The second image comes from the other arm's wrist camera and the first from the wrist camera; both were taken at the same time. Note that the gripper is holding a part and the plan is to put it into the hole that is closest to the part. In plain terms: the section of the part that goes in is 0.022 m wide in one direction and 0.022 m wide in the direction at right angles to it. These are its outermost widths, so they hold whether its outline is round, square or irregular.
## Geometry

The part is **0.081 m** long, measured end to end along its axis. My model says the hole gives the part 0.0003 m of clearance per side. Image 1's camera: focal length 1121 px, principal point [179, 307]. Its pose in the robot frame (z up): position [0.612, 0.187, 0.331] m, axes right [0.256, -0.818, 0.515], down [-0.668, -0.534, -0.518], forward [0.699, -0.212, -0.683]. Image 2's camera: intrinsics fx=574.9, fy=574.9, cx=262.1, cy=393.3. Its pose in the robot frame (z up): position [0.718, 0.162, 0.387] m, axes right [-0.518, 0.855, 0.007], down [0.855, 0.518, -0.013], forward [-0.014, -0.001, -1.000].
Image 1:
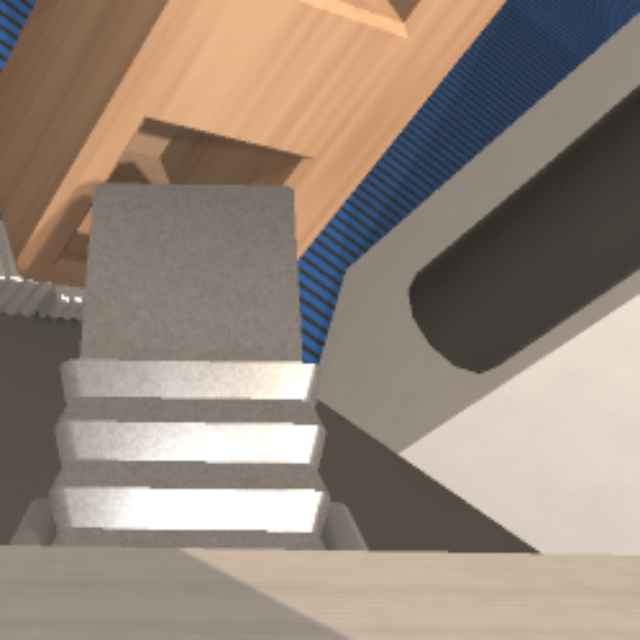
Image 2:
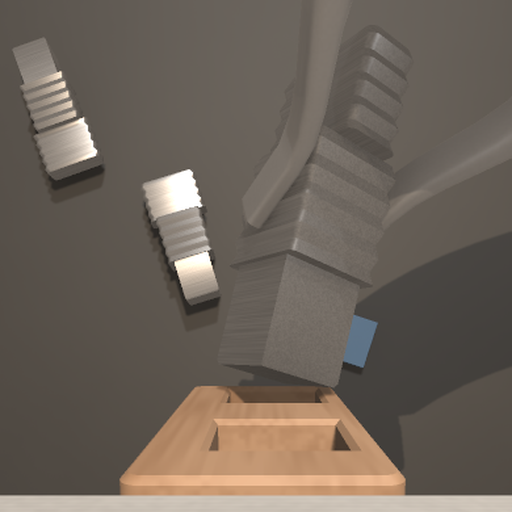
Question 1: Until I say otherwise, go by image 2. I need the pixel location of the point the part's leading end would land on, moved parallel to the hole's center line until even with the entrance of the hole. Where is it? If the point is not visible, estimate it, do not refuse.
[274, 394]
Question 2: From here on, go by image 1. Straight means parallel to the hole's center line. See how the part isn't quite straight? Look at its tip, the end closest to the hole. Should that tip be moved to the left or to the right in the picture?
Left
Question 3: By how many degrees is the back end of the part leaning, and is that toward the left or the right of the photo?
18°, toward the left.
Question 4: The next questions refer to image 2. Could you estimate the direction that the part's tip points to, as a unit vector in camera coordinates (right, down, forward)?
[-0.23, 0.97, -0.07]
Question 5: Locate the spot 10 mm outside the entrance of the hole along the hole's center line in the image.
[273, 354]
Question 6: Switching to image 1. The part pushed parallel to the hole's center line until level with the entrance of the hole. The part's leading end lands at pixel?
[181, 214]
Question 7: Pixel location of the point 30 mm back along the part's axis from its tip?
[189, 472]
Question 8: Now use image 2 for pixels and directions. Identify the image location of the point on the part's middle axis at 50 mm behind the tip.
[319, 183]
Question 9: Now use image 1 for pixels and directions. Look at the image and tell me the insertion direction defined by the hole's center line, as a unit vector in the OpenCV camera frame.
[-0.29, -0.75, 0.59]
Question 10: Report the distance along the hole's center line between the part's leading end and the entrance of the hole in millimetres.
5 mm
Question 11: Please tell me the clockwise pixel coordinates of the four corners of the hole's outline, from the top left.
[147, 125], [306, 163], [213, 287], [61, 264]
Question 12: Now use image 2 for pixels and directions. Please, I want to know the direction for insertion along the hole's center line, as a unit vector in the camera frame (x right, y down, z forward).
[0.00, 0.99, 0.15]
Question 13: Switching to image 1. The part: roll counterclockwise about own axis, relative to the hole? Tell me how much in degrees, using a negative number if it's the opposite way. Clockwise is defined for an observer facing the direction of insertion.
+31
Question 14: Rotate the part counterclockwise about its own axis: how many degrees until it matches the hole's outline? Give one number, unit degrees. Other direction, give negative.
-31
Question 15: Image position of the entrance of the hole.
[183, 214]
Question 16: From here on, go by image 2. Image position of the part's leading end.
[274, 375]
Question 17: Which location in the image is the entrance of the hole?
[273, 394]
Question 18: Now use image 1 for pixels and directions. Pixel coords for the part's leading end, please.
[192, 241]
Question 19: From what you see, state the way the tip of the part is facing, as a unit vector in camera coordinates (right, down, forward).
[0.02, -0.83, 0.56]
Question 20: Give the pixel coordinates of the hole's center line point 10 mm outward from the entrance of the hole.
[208, 274]
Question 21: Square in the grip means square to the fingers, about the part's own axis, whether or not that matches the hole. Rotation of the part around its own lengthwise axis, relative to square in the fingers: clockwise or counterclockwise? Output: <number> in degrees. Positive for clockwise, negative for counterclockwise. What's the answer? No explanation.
0
